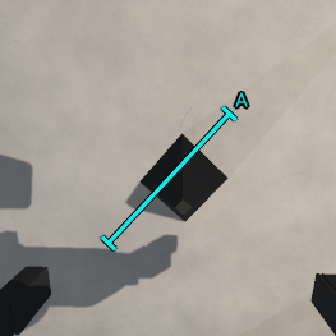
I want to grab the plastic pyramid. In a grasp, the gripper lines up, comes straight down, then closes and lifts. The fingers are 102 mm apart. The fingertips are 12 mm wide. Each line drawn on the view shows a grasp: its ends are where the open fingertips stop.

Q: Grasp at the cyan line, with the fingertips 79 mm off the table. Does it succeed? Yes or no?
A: No
